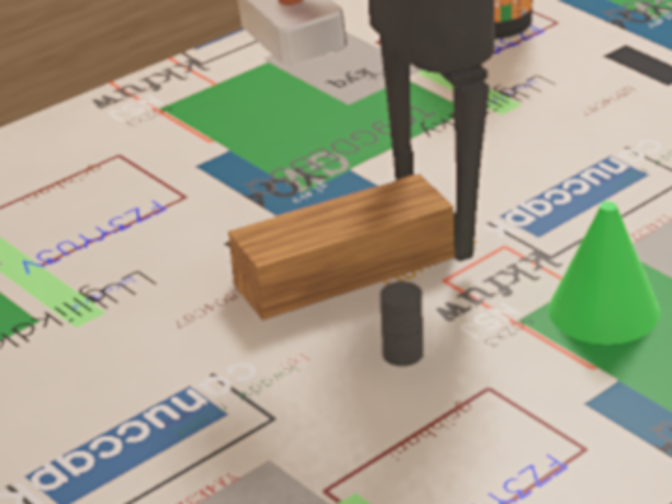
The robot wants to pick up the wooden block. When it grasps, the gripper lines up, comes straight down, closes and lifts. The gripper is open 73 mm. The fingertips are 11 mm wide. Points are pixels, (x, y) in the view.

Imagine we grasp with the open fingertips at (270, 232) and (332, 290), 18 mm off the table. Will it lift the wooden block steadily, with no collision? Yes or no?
Yes
